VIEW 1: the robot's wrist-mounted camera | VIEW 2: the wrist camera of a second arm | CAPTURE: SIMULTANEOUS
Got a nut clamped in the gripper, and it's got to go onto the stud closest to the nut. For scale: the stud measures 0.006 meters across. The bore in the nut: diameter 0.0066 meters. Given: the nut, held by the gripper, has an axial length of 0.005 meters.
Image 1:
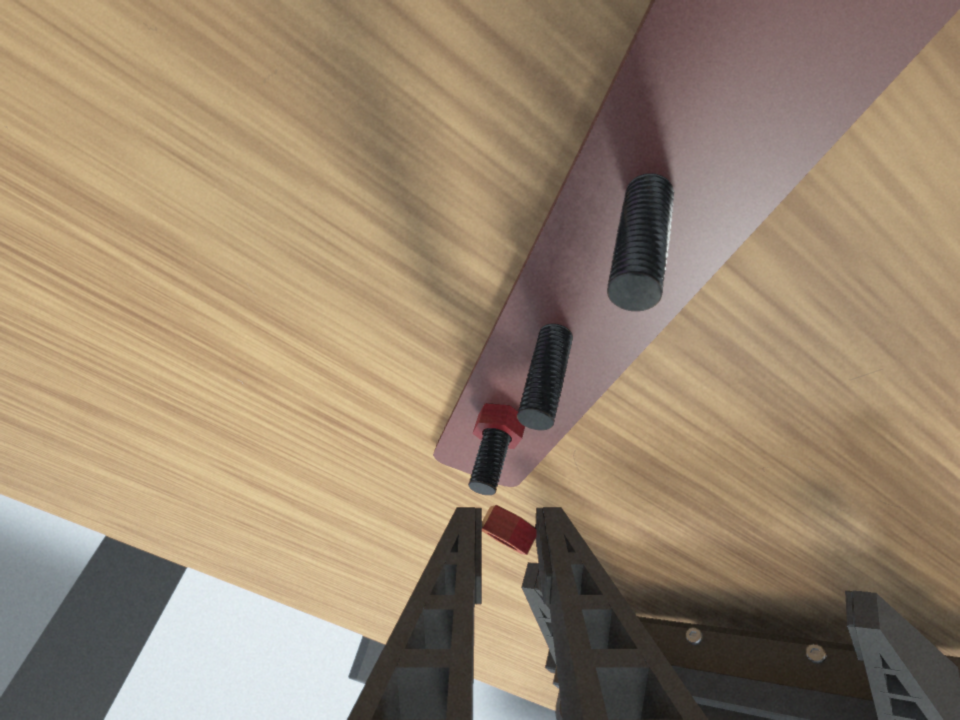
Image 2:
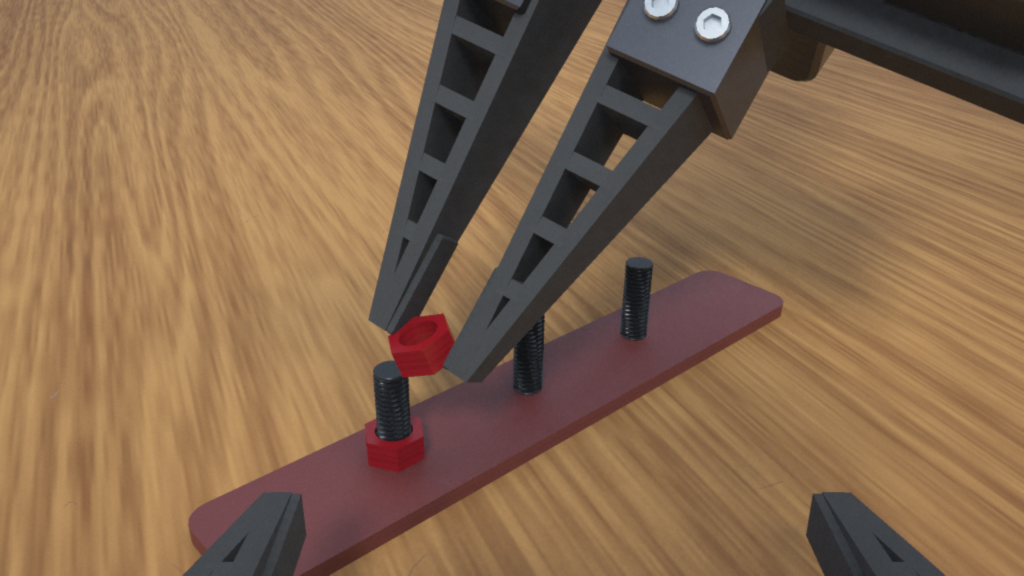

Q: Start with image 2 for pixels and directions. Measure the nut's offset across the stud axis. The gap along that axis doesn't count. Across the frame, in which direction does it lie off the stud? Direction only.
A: right

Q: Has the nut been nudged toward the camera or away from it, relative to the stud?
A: Toward it

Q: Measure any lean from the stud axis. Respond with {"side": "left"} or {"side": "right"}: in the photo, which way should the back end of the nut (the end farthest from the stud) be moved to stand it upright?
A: {"side": "right"}
